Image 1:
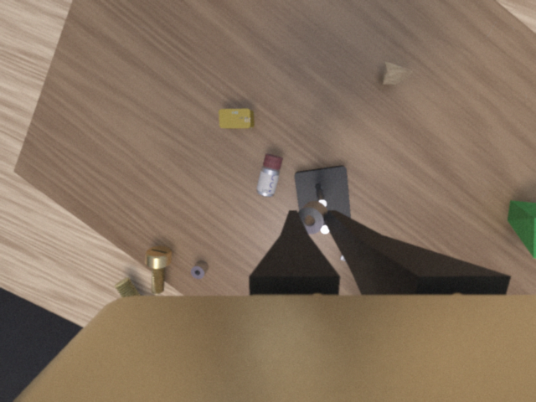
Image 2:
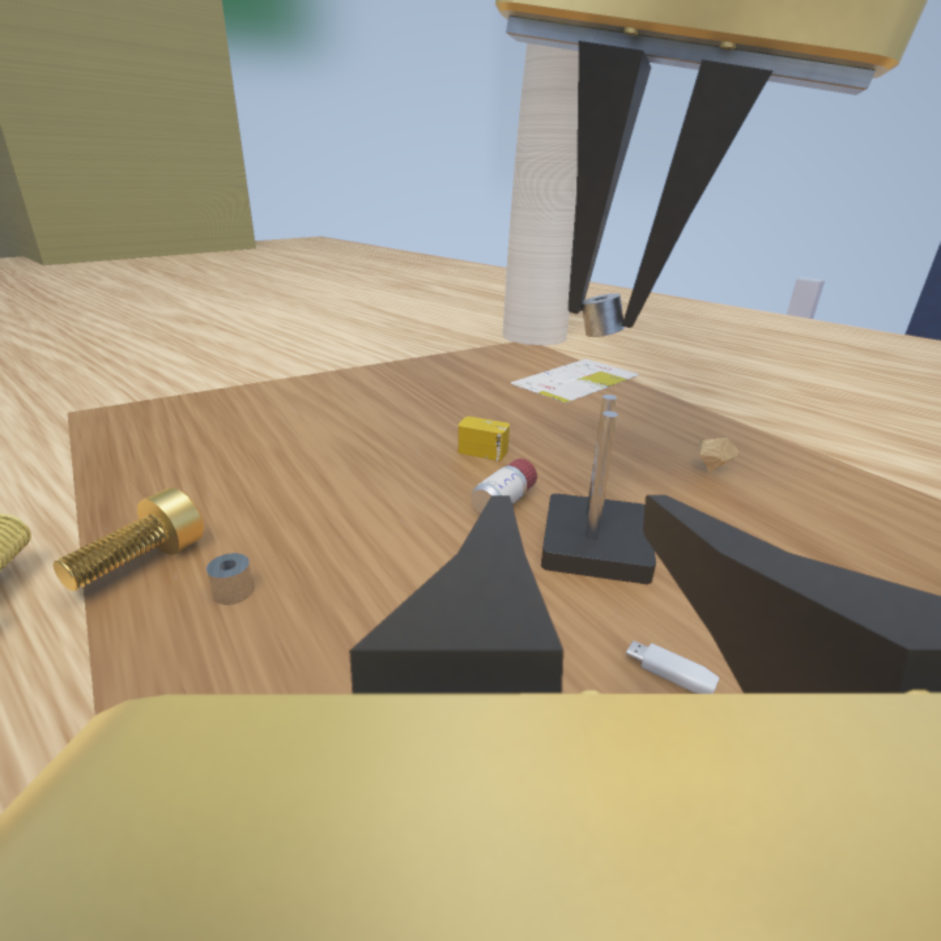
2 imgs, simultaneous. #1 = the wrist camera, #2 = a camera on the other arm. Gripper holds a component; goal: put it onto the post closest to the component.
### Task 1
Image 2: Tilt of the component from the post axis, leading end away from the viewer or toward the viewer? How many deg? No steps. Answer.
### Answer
0°

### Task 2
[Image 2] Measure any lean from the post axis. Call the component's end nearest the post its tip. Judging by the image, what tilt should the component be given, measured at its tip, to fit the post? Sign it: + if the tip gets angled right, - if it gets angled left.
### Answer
-16°

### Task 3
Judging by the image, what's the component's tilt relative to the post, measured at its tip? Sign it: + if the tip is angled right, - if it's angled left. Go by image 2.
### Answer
16°
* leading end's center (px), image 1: (315, 213)
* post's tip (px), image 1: (322, 203)
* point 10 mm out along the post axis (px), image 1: (322, 207)
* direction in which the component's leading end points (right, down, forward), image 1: [0.42, -0.26, 0.87]
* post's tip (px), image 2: (609, 397)
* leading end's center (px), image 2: (605, 331)
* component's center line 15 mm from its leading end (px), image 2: (600, 299)
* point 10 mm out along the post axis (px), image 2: (612, 377)
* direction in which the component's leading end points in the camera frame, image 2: [0.24, 0.89, 0.39]
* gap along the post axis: 31 mm
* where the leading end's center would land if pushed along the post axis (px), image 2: (596, 393)
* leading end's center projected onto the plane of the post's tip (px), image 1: (313, 201)

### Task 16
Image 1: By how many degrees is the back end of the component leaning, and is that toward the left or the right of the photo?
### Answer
16°, toward the left.

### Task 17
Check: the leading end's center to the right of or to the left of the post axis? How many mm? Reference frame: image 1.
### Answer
left, 6 mm
